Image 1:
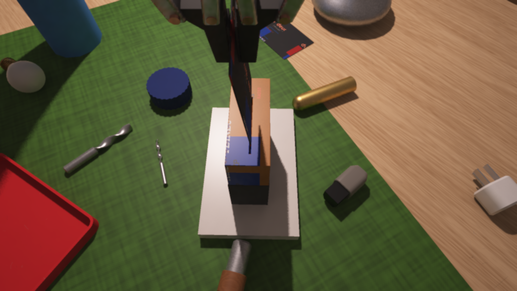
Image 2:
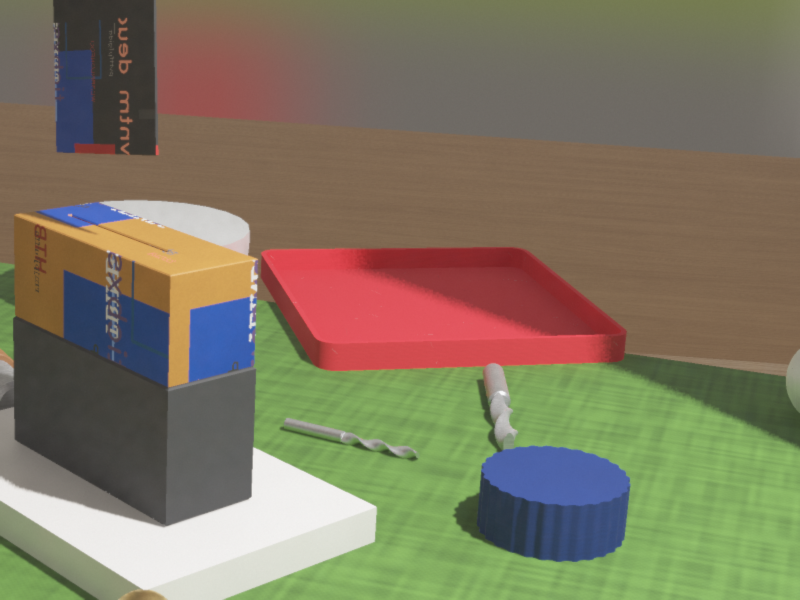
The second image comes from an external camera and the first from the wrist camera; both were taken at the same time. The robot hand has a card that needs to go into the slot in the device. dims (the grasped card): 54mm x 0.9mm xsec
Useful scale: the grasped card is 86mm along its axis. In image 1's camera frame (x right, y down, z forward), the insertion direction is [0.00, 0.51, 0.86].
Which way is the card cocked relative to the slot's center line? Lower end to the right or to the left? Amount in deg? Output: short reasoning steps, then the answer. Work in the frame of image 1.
Lower end at [250, 111]
50 mm back along its center line: [241, 70]
If it were straight, that would be at [249, 58]
The difference has a component of 8.4 px to the left
At about 1.74 px/mm, that's 8.4 / 1.74 = 4.8 mm
Its tail end leans asin(4.8 / 50) = 6° that way, so its lower end points to the right
Final answer: Right, 6°
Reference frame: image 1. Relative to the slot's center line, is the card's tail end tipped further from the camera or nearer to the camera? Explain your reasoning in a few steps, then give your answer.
Lower end at [250, 111]
50 mm back along its center line: [241, 70]
If it were straight, that would be at [249, 58]
The difference has a component of 10.2 px nearer to the camera
At about 1.27 px/mm, that's 10.2 / 1.27 = 8.0 mm
Its tail end leans asin(8.0 / 50) = 9° that way, so its lower end points further from the camera
Final answer: Nearer
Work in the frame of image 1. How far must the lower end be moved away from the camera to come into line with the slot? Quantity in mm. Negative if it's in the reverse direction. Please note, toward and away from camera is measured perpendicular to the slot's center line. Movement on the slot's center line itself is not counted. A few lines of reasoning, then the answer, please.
Image 1: lower end at [250, 111], slot at [250, 123]
Image 2: lower end at [105, 154], slot at [117, 232]
Let g be the gap along the axis, d the offset away from image 1's camera, and s the offset to the right in image 1
s ≈ 0.3 mm
In image 1 it looks 9.1 mm out along the axis: 0.57 g + 0.82 d = 9.1
In image 2 it looks 25.2 mm out along the axis: 0.97 g - 0.2 d - 0.16 s = 25.2
Solving: g = 24.8 mm, d = -6.1 mm
Final answer: 6.1
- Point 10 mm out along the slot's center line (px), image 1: [250, 116]
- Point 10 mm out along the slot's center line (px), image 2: [117, 202]
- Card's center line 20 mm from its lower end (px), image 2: [104, 91]
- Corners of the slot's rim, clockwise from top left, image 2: [70, 215], [73, 215], [167, 250], [164, 250]
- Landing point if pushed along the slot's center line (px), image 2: [105, 228]
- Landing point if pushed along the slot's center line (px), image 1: [251, 130]
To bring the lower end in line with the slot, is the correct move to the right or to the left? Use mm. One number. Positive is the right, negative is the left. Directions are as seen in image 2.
4.0
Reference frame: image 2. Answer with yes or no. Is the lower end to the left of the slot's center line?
Yes
